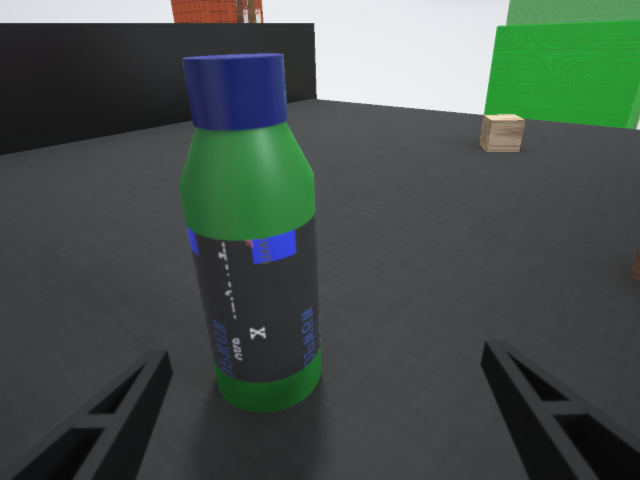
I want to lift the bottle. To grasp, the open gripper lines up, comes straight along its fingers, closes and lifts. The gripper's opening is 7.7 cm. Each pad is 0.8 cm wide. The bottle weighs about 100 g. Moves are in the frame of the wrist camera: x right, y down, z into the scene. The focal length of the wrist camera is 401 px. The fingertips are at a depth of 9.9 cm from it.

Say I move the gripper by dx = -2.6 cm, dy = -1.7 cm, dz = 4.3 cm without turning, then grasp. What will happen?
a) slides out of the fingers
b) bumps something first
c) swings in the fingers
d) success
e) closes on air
d

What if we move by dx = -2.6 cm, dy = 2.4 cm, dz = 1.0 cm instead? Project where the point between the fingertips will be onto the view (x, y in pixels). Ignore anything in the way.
(230, 436)
